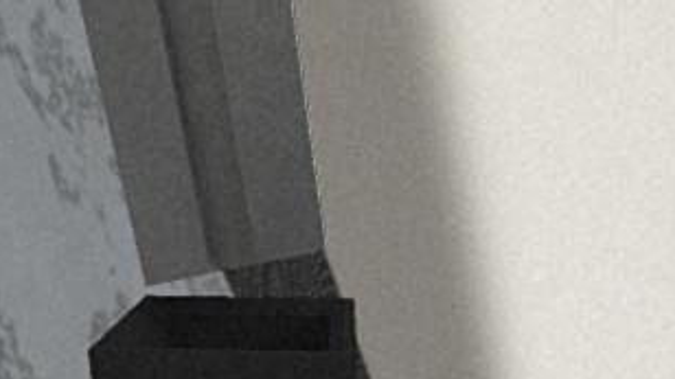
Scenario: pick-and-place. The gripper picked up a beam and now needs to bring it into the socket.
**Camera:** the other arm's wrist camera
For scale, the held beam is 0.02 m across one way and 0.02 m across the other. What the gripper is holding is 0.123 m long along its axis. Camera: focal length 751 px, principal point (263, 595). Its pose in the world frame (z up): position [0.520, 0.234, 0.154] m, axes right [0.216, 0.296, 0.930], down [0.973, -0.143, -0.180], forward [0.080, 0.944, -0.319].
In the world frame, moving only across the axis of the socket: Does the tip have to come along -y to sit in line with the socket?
yes
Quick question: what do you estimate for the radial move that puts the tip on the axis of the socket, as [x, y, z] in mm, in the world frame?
[3.6, -7.4, 0.6]
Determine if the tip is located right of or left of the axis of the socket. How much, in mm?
right, 1.1 mm
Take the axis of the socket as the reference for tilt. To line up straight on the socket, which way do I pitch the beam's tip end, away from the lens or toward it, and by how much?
Away from the lens, 9°
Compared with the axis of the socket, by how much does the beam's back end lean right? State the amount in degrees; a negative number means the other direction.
-10
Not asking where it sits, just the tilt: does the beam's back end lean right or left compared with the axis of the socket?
left
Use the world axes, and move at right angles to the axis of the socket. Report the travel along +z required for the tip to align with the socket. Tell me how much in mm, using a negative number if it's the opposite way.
+0.6
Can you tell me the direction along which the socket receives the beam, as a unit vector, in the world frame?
[0.86, 0.39, -0.32]
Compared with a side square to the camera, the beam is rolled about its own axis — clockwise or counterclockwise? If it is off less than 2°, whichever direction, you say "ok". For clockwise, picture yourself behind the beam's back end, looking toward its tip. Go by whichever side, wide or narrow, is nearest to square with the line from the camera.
clockwise
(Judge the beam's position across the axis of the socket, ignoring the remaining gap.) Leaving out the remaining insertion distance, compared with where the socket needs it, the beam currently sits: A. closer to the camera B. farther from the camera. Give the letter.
B
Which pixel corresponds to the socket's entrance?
(236, 321)
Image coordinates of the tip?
(245, 265)
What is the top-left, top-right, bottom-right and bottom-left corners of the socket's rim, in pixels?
(163, 300), (331, 302), (328, 347), (122, 343)
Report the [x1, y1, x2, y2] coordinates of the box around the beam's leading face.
[145, 247, 329, 286]
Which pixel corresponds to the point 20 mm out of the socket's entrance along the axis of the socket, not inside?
(232, 112)
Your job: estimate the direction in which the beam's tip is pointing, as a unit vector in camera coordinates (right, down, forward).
[0.19, 0.90, 0.41]
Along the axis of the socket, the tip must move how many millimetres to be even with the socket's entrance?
4.5 mm
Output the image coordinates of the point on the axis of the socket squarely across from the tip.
(235, 278)
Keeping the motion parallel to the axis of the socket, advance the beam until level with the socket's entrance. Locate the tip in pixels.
(245, 305)
